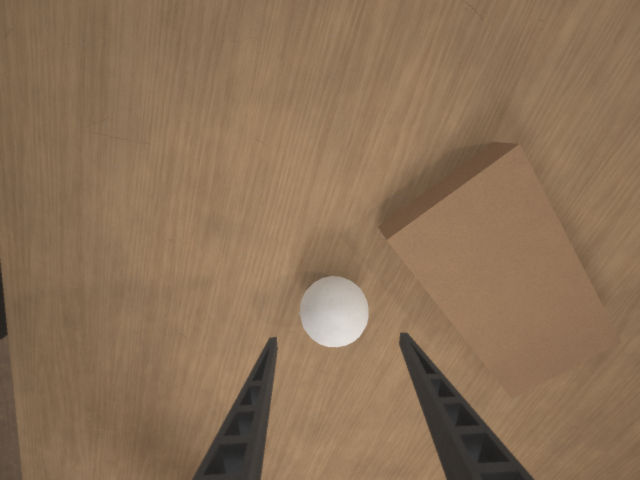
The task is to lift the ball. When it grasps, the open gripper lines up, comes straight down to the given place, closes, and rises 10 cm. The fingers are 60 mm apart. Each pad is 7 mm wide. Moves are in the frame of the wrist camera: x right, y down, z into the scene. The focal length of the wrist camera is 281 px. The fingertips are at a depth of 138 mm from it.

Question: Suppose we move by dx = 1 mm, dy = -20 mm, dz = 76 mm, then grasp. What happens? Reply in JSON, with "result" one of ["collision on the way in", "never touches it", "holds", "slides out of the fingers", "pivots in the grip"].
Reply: {"result": "never touches it"}

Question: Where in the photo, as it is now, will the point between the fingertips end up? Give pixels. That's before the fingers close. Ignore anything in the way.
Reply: (333, 278)
